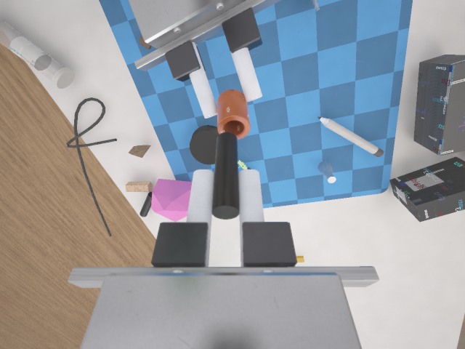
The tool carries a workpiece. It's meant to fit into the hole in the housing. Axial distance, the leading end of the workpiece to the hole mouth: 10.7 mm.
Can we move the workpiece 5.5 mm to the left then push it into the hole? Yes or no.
No. That move goes the wrong way. Tilt the workpiece's rear end 2.4 deg to the right and 4.5 deg further from the camera, pivoting on its tip. Shift the workpiece 5.5 mm to the right. Then slide it straight in.
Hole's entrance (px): [233, 129]
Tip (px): [227, 140]
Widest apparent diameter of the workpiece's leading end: 21 px
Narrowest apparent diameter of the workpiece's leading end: 16 px
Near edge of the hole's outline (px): [233, 121]
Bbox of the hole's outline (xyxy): [223, 121, 244, 136]
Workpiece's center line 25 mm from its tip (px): [226, 166]
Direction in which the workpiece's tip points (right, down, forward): [0.00, -0.77, 0.64]
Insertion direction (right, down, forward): [-0.05, -0.82, 0.57]
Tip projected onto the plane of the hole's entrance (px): [226, 129]
